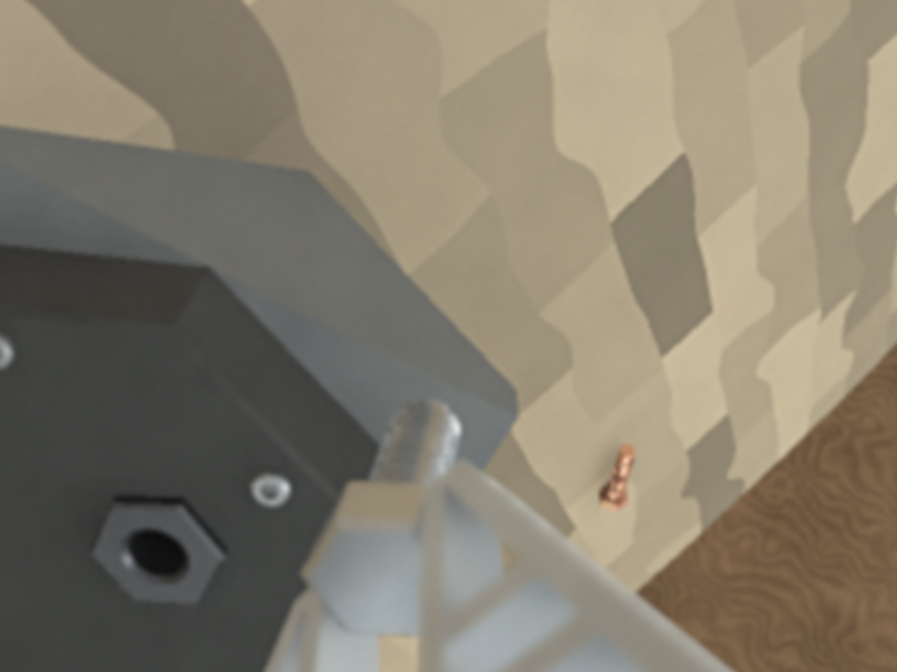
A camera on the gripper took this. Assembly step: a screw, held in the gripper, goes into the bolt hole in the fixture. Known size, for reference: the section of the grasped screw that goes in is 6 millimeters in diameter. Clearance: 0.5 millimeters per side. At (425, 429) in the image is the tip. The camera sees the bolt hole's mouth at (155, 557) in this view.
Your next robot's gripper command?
Tilt the screw's rear end 6° right and 4° away from the camera, pivoting on its tip. Move the screw 21 mm left and 36 mm away from the camera. Then push it straight in.
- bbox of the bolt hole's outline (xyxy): [126, 532, 184, 580]
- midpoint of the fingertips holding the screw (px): (399, 550)
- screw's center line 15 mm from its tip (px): (398, 517)
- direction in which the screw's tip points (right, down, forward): [0.13, -0.29, 0.95]
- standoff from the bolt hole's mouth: 15 mm
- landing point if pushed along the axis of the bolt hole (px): (433, 351)
